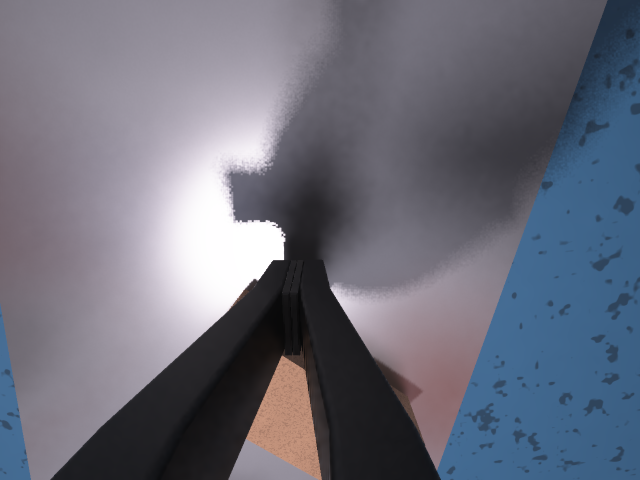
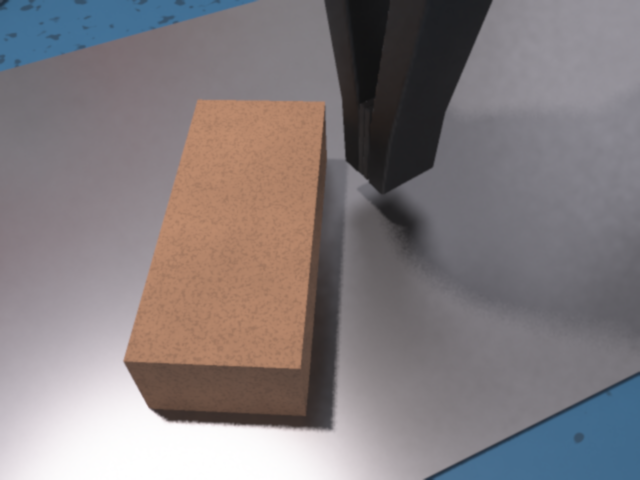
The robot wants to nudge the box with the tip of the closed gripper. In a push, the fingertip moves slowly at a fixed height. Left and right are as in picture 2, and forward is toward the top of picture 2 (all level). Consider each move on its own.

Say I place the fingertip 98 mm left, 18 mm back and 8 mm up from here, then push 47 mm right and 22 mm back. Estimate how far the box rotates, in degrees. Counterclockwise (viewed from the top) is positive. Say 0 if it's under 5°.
26

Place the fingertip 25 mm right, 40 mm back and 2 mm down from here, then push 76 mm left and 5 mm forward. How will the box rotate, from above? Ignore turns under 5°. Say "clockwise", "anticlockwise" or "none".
clockwise

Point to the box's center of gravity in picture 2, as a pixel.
(245, 239)

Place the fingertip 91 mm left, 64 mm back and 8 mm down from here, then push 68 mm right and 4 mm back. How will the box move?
It slides, and turns counterclockwise by about 50° (seen from above).

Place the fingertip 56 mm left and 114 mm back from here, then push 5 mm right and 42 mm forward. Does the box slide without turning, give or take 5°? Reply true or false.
true

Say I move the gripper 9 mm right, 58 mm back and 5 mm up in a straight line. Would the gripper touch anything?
No.
